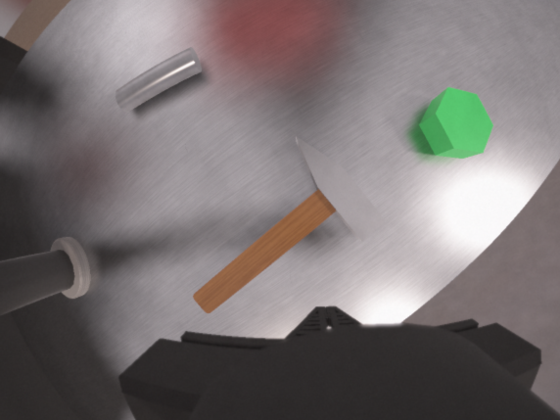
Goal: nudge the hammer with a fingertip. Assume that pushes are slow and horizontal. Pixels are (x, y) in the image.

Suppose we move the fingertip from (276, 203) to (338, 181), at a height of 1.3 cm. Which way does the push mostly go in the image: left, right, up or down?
right

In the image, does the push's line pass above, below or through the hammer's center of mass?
Above it

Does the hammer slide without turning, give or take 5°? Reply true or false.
false
